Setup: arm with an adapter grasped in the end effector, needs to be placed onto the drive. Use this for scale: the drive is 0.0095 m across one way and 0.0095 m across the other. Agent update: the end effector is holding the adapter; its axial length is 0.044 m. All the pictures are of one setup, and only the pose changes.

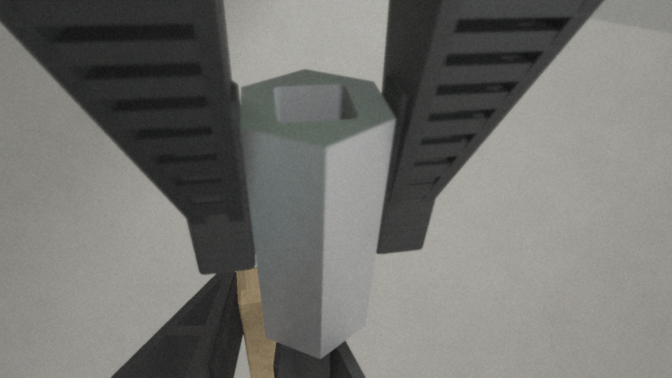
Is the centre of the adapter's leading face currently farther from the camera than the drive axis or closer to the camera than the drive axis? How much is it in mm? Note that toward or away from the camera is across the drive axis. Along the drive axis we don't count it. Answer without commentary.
Closer, 11.0 mm
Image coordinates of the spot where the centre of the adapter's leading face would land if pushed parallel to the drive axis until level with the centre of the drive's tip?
(312, 317)

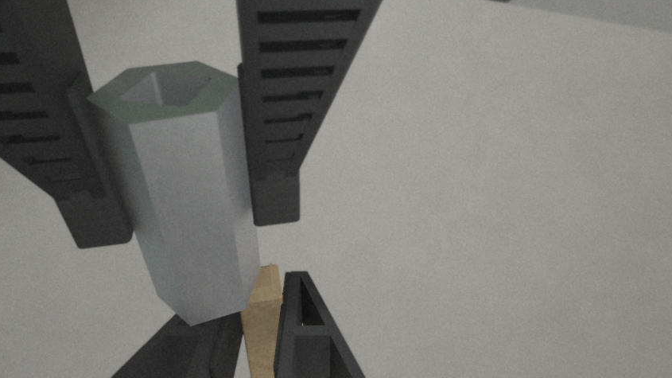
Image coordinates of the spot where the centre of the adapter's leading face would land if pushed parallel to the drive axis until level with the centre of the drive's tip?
(212, 285)
